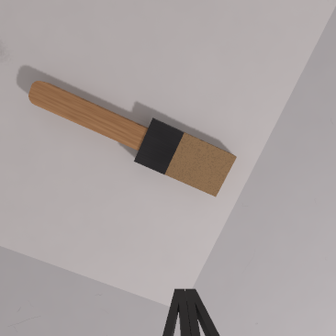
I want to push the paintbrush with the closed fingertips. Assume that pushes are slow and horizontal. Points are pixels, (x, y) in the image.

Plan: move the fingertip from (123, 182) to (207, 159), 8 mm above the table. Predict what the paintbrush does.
It slides, and turns counterclockwise by about 15° (seen from above).
